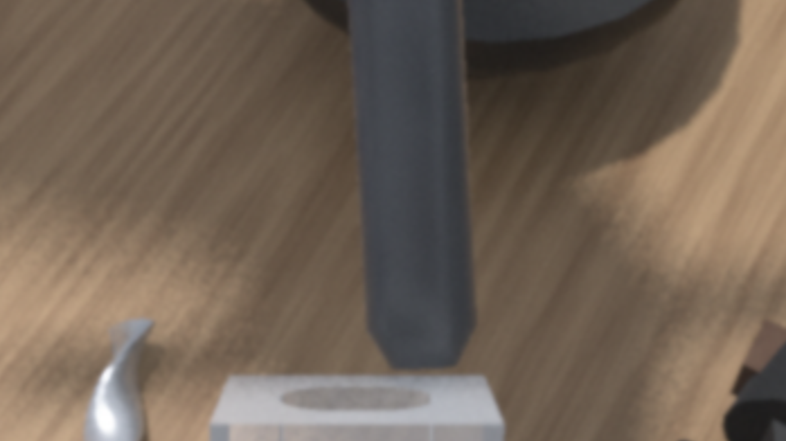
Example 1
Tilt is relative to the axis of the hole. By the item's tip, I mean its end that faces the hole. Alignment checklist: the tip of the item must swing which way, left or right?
left
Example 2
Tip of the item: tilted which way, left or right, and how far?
3° to the right
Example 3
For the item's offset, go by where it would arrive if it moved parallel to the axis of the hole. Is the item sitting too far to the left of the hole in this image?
No
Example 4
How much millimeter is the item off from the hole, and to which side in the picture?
6.4 mm to the right
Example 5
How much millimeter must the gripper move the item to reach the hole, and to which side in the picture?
6.4 mm to the left
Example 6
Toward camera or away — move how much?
13.2 mm toward the camera.
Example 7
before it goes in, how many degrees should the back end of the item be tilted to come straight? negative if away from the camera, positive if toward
+4°
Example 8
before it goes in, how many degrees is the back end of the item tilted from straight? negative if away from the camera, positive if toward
-4°
